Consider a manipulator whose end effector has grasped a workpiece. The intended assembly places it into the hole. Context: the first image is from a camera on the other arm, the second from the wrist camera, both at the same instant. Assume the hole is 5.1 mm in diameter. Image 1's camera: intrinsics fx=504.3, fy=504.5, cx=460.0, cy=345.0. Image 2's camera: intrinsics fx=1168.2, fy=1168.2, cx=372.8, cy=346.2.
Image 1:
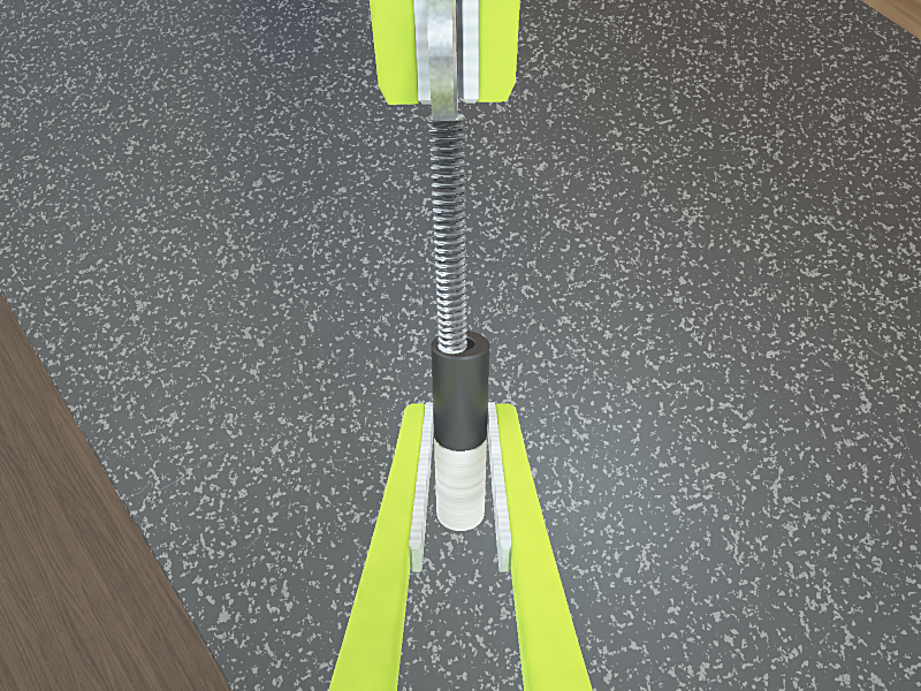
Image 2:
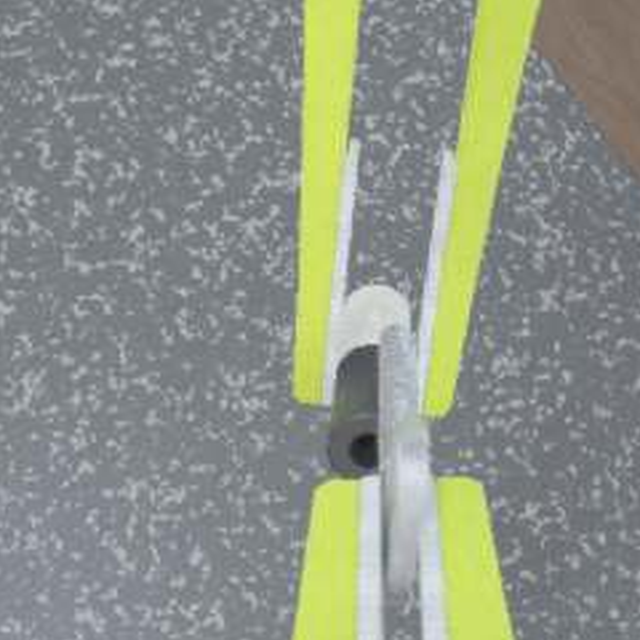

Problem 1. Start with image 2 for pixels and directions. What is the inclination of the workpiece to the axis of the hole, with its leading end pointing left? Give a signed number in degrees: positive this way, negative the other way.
0.8
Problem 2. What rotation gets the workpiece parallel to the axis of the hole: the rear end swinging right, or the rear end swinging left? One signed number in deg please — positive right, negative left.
-0.8
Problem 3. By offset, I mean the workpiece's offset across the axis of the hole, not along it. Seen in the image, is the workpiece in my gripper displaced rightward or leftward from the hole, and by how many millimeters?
Rightward, 2.7 mm
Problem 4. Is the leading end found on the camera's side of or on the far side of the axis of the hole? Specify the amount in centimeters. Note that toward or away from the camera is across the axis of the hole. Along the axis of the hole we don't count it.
camera's side, 2.04 cm
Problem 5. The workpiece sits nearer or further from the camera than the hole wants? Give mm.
Nearer, 20.4 mm.
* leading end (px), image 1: (452, 347)
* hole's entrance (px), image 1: (460, 342)
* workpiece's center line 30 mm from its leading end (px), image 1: (445, 96)
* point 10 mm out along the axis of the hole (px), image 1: (460, 291)
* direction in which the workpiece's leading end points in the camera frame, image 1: [0.02, 0.87, 0.49]
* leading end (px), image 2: (396, 339)
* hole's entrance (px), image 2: (369, 452)
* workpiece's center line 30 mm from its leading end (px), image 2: (401, 487)
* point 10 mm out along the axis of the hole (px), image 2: (367, 495)
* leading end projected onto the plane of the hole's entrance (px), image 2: (397, 300)
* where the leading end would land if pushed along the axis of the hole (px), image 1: (453, 413)
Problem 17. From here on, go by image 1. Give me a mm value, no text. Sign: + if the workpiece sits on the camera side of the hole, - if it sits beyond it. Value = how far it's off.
20.6
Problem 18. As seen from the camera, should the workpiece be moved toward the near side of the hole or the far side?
far
